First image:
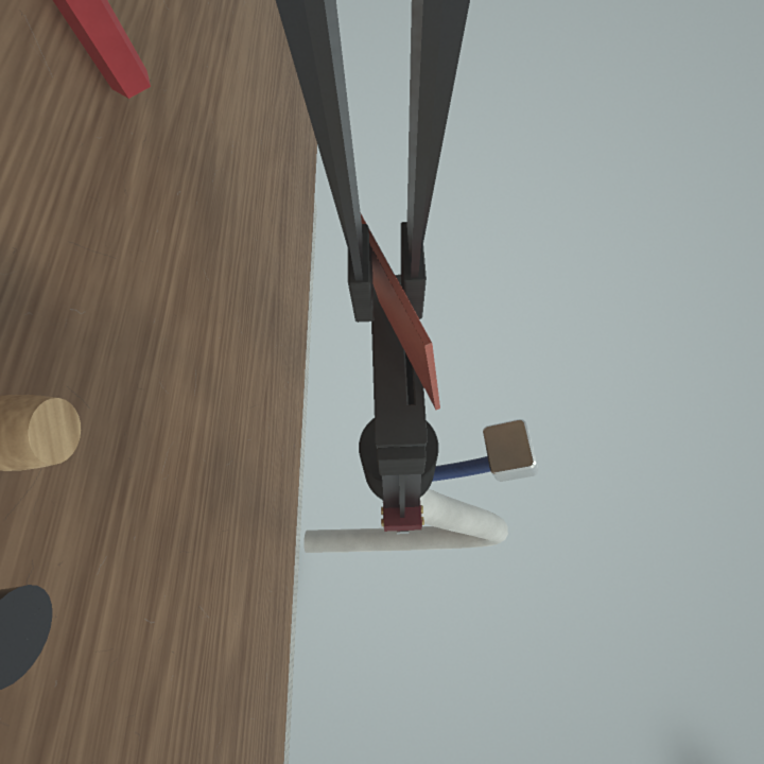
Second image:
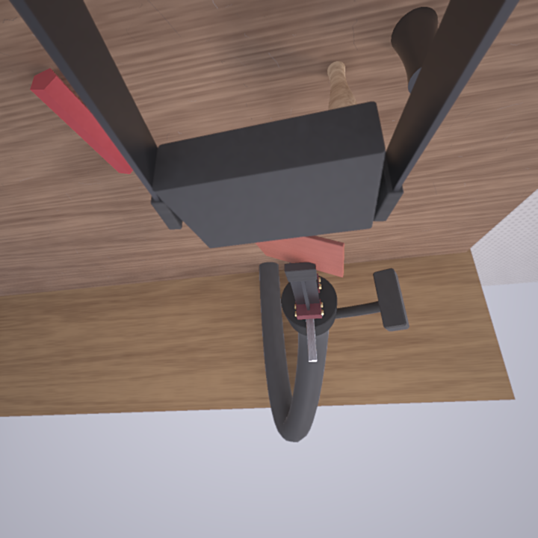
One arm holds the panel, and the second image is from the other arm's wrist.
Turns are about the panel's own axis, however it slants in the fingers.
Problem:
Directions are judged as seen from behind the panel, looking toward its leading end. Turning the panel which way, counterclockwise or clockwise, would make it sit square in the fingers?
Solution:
Clockwise

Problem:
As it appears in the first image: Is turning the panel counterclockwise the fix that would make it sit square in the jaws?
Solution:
No

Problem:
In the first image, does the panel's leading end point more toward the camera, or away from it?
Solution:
Away
